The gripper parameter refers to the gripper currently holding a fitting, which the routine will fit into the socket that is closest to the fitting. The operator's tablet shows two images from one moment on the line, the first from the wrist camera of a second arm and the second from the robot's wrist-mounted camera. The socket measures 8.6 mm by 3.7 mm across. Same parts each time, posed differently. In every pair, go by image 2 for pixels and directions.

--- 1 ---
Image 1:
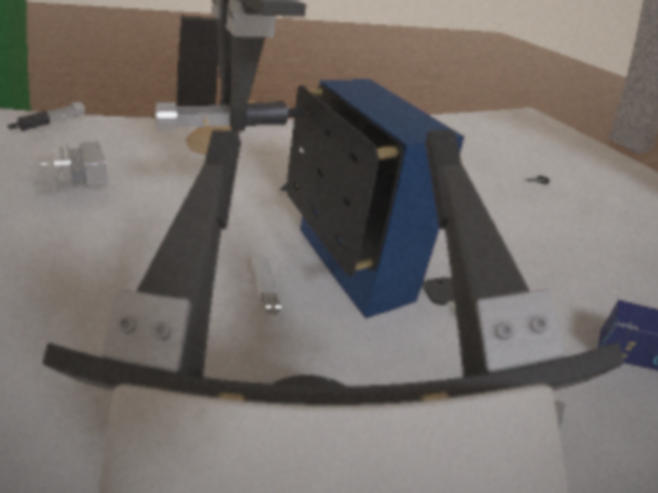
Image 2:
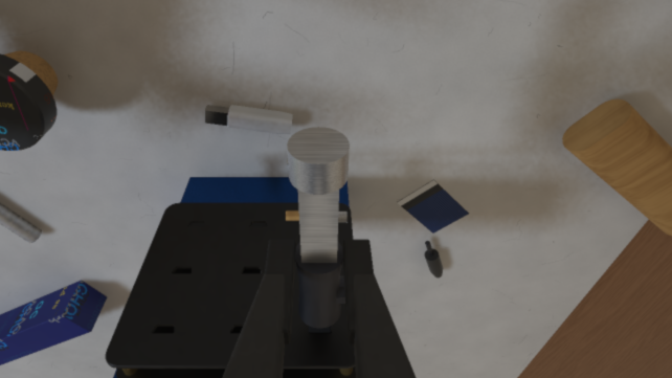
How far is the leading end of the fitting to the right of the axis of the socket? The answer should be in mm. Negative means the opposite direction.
-0.2
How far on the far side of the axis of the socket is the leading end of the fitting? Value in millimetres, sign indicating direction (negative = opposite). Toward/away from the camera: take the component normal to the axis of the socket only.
0.0
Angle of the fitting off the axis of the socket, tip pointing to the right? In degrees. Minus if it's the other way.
0
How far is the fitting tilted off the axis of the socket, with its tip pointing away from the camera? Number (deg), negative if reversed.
0

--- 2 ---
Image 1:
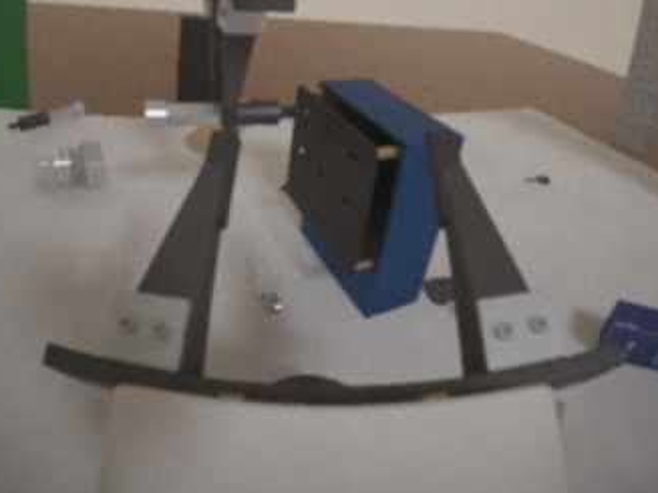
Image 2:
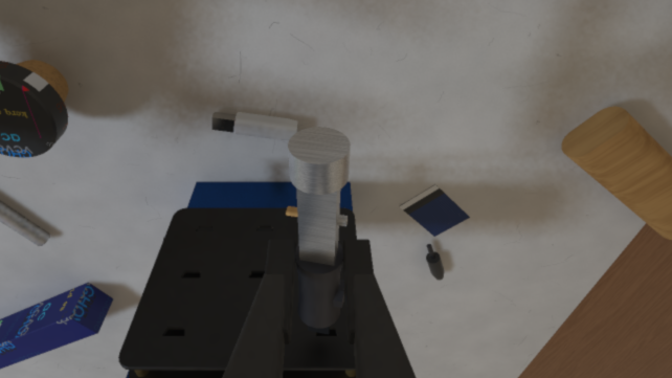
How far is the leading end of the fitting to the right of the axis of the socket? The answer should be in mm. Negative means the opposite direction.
-2.8
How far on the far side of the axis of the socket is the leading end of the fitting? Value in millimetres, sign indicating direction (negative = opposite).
-2.0
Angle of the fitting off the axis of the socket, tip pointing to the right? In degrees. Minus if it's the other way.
0
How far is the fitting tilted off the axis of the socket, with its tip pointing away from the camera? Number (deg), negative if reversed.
0
